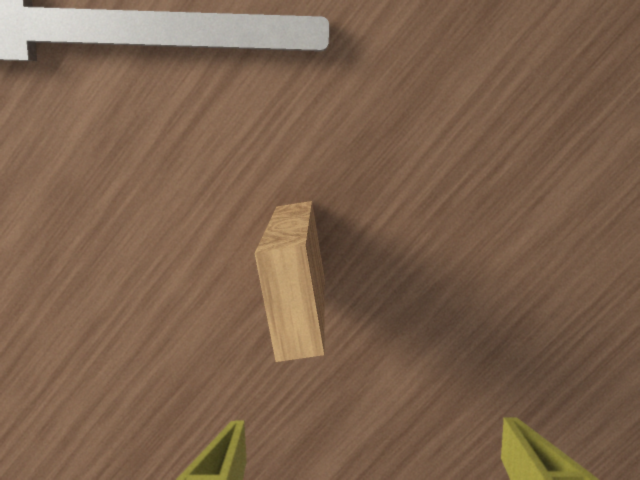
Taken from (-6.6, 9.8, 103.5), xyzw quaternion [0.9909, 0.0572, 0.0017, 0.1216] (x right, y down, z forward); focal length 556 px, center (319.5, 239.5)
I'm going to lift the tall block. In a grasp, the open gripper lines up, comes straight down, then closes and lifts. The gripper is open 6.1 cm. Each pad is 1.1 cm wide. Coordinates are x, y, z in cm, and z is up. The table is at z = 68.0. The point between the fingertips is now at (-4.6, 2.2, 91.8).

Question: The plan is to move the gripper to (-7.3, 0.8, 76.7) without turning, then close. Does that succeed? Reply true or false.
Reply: true

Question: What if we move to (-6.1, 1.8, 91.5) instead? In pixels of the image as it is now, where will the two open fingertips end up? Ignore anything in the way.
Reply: (183, 440) and (432, 437)

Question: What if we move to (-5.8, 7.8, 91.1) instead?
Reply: (216, 202) and (487, 197)

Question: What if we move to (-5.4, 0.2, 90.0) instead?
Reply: (219, 462) and (439, 459)
